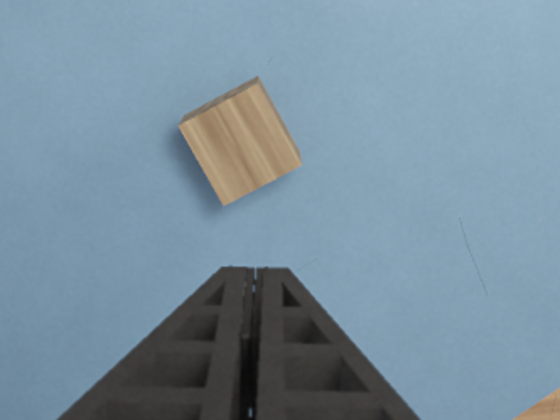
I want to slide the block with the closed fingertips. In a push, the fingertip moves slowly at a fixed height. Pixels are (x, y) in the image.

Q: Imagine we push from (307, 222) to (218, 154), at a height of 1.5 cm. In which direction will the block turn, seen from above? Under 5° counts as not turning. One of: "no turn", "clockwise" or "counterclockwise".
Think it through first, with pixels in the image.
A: In the image, it goes mostly left.
The center of mass is at (241, 139).
The push's line passes below the center of mass.
Pushing left, below the center of mass, turns it clockwise.
Answer: clockwise
